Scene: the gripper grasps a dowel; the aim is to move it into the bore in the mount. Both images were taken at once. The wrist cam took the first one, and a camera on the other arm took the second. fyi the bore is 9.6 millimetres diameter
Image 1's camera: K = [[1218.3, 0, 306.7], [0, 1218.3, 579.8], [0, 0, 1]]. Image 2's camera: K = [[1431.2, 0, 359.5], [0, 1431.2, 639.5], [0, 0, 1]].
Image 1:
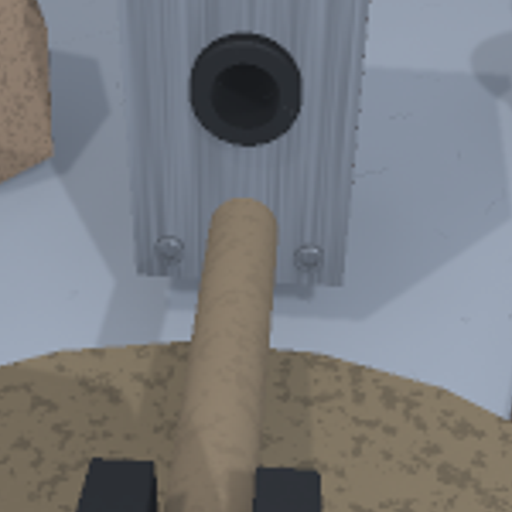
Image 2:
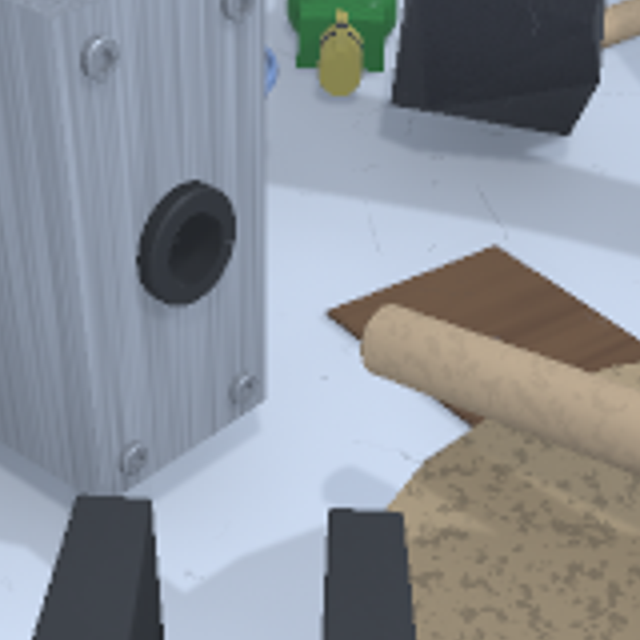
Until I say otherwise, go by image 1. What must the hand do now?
Swing the dowel's tail end 7° away from the camera, pivoting on its leading end. Shift the dowel 1.4 mm left. Then guide it straight in.
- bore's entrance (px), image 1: [245, 97]
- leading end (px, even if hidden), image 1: [244, 227]
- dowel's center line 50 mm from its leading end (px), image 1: [212, 491]
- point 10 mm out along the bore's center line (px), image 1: [241, 138]
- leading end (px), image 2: [380, 338]
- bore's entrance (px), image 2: [196, 249]
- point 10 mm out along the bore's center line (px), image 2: [255, 279]
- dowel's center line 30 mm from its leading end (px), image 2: [598, 418]
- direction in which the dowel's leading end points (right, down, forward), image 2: [-0.77, -0.39, 0.51]
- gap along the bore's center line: 28.6 mm
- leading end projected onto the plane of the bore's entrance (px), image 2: [204, 248]
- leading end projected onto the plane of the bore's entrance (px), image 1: [255, 101]
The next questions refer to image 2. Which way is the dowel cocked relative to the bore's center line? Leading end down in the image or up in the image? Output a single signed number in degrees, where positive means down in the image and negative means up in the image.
5
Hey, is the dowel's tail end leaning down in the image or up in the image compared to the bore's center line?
up
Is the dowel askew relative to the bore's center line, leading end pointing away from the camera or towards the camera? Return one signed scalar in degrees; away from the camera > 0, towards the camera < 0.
5
